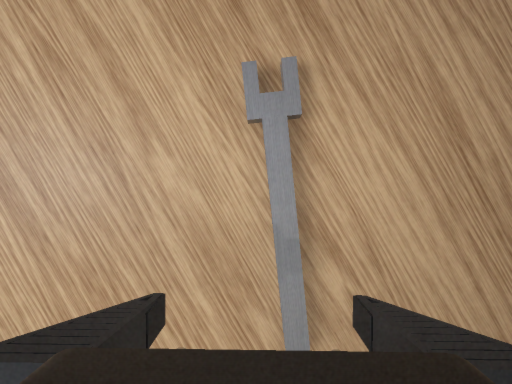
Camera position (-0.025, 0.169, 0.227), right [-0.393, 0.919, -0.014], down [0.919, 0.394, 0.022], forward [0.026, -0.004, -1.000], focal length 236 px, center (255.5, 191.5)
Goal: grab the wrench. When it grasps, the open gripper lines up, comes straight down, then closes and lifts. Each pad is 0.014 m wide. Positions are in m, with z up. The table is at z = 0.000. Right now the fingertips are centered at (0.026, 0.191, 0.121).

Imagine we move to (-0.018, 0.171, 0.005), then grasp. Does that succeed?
Yes.

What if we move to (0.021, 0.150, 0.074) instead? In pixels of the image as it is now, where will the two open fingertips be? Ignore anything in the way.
(139, 239) and (269, 240)

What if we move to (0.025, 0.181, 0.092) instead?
(170, 273) and (317, 275)

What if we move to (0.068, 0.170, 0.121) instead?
(89, 373) and (273, 376)

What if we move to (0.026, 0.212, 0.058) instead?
(227, 275) and (345, 276)

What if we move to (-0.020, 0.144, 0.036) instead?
(175, 180) and (280, 180)

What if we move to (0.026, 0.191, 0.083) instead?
(190, 276) and (328, 278)
